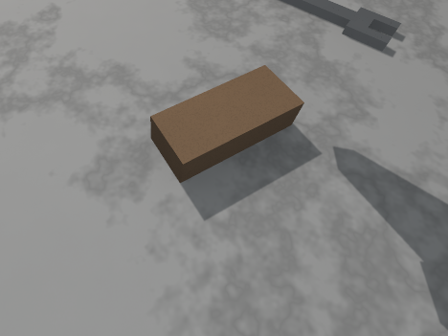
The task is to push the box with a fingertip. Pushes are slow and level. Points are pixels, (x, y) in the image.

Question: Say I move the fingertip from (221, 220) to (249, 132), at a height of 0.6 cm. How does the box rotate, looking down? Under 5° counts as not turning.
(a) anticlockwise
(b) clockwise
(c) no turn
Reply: a
